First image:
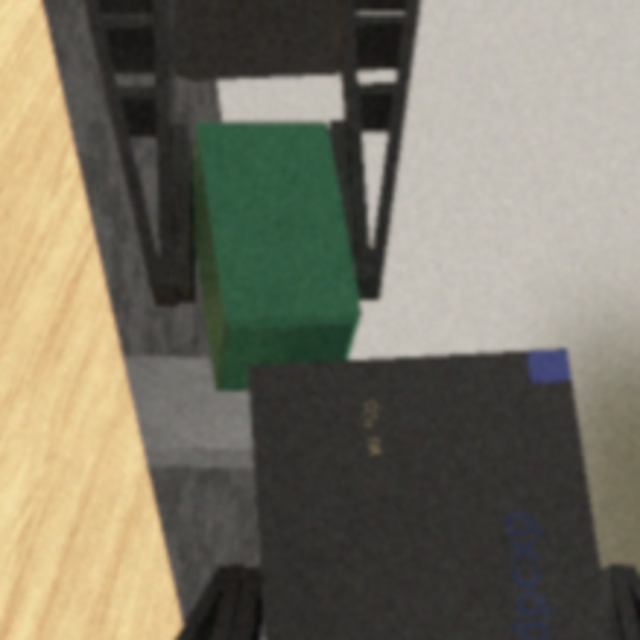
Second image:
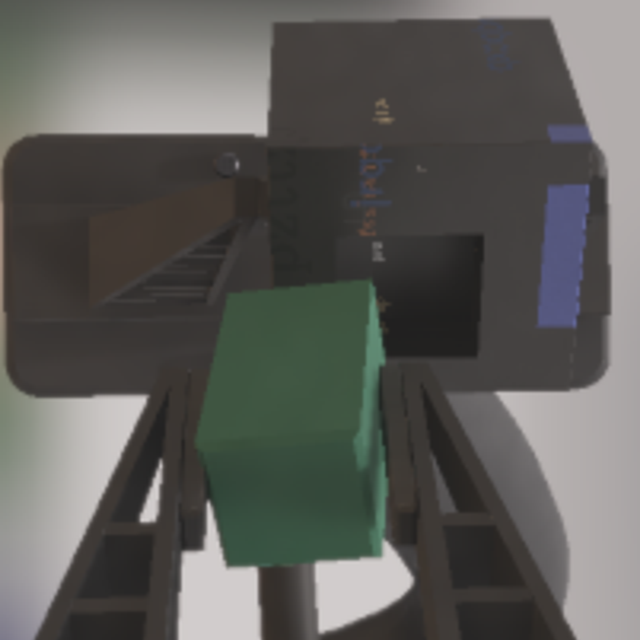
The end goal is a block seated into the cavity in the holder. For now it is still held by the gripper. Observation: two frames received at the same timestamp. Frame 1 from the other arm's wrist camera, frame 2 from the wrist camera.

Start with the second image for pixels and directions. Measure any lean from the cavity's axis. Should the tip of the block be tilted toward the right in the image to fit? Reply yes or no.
no
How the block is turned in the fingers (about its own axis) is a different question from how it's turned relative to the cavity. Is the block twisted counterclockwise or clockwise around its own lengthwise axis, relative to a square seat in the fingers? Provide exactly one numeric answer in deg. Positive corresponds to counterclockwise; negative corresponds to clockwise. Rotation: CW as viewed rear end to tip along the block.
+8.1
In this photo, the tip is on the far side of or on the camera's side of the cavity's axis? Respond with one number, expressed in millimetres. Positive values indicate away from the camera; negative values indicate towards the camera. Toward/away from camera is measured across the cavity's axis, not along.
+0.5
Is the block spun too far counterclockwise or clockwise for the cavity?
Counterclockwise
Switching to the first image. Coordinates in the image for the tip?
[287, 358]
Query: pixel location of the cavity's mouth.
[386, 414]
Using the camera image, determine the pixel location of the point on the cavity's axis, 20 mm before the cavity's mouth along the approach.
[371, 267]
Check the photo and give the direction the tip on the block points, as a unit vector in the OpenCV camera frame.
[0.17, 0.92, -0.35]
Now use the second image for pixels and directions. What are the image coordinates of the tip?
[311, 343]
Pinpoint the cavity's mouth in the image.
[408, 298]
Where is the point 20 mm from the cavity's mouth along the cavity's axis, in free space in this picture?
[419, 401]
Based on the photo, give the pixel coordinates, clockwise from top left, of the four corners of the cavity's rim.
[336, 236], [484, 234], [478, 357], [337, 359]
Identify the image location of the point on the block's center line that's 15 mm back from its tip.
[301, 423]
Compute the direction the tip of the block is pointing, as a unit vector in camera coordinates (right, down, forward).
[0.08, -0.56, 0.83]
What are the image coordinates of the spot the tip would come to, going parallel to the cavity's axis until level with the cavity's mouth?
[311, 307]
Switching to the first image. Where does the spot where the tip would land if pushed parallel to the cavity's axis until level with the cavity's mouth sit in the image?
[291, 415]
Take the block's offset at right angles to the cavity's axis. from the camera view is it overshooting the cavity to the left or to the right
to the left
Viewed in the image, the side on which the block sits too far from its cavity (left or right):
Left
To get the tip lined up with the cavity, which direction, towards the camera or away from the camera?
Away
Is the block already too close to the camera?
Yes
